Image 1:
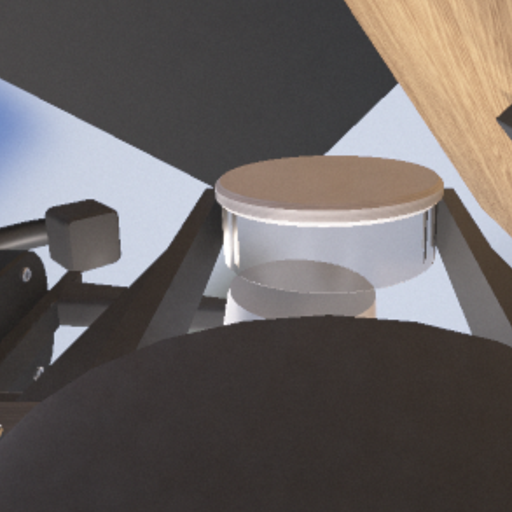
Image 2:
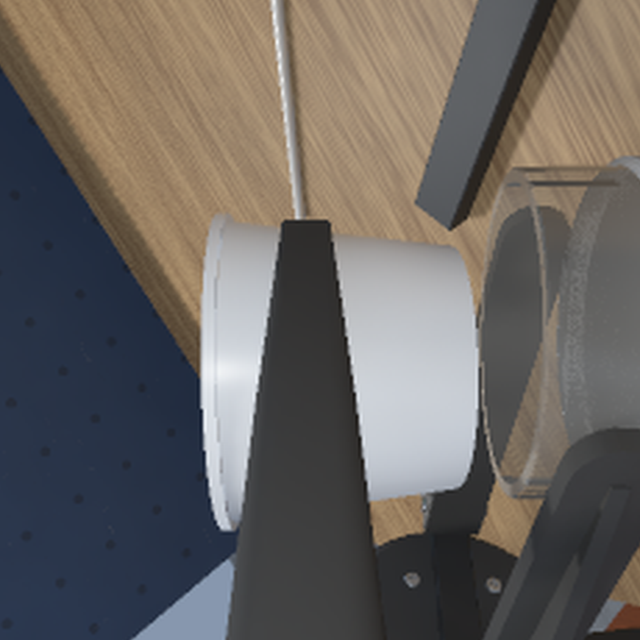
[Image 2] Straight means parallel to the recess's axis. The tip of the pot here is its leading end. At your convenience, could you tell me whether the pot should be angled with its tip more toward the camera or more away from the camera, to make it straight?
Toward
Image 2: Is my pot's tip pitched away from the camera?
Yes.
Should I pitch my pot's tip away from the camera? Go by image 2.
No.
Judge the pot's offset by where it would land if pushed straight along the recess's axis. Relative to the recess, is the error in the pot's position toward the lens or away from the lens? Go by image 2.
Toward the lens
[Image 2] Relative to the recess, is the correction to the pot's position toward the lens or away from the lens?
Away from the lens
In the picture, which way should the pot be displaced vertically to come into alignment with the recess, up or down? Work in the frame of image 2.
Up
